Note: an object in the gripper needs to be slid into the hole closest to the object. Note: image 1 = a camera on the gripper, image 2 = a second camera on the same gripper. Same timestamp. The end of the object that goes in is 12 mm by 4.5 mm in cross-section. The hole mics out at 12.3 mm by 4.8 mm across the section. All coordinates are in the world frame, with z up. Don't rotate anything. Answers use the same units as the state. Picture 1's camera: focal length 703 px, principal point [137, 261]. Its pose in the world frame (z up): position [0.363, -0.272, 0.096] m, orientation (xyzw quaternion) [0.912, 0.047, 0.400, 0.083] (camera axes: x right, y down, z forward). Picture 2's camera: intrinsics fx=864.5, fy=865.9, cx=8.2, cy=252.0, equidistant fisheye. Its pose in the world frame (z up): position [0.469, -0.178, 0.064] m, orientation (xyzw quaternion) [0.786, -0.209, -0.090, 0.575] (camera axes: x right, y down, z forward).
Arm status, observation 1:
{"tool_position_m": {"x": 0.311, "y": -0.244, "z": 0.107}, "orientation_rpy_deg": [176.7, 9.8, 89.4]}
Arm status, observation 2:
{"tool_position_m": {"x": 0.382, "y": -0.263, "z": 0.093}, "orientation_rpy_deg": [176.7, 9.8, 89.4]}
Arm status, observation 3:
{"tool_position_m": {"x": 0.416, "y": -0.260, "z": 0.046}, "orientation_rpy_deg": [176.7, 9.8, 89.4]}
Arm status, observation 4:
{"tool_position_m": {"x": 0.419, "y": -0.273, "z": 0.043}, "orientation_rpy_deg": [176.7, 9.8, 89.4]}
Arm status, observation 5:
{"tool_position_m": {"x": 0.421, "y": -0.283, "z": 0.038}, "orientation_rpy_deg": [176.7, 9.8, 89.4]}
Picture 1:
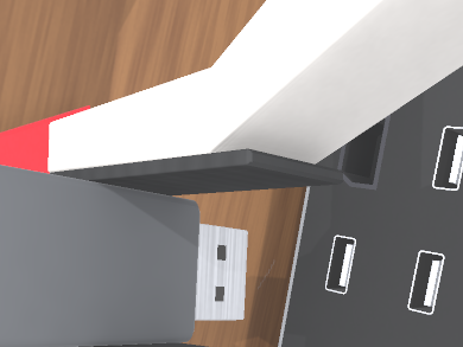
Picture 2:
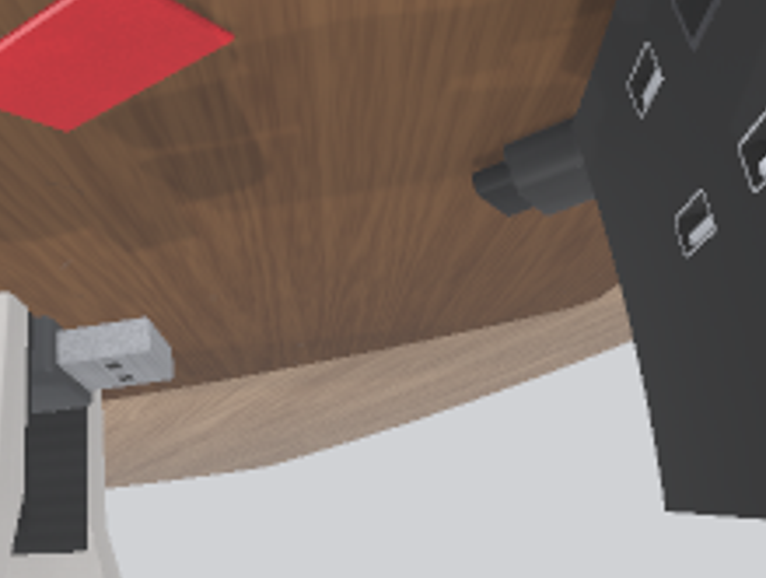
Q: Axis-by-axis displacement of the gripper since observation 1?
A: {"x": 0.110, "y": -0.039, "z": -0.069}

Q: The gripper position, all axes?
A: {"x": 0.421, "y": -0.283, "z": 0.038}

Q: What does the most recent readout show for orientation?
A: [176.7, 9.8, 89.4]
